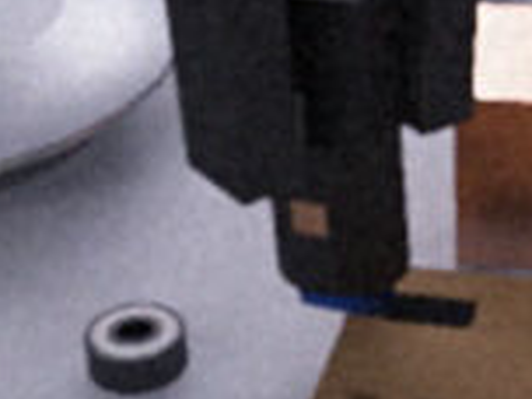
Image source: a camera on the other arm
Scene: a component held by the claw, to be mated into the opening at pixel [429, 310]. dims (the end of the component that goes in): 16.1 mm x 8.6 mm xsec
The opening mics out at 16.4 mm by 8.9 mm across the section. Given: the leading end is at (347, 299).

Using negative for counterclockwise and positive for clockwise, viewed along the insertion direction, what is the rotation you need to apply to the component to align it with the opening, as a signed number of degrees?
-11.9°

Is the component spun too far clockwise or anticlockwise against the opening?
clockwise

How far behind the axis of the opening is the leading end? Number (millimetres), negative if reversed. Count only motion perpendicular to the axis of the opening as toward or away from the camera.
3

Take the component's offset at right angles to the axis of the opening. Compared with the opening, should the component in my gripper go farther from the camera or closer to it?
It should go closer to the camera.

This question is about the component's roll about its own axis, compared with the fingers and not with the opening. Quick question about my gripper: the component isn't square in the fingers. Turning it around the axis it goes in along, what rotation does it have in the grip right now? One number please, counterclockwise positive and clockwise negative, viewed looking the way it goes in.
28.6°

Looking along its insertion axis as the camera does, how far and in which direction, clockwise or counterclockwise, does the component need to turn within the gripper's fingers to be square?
It needs to turn 28.6° clockwise in the fingers.

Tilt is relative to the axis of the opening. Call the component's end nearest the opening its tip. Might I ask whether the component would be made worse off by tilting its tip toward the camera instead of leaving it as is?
Yes

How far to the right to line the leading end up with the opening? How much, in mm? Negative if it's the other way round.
14

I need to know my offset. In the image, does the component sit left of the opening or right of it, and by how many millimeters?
Left of it, 14 mm

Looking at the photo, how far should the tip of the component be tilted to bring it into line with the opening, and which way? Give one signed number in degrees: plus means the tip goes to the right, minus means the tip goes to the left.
-2.6°

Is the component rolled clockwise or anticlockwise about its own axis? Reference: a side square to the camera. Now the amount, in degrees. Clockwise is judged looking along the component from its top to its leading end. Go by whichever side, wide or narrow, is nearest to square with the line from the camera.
clockwise, 28.8°
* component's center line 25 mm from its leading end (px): (336, 174)
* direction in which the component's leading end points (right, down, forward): [0.02, 0.88, 0.47]
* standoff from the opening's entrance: 1 mm
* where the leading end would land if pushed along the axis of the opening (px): (347, 301)
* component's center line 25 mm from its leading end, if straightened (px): (343, 176)
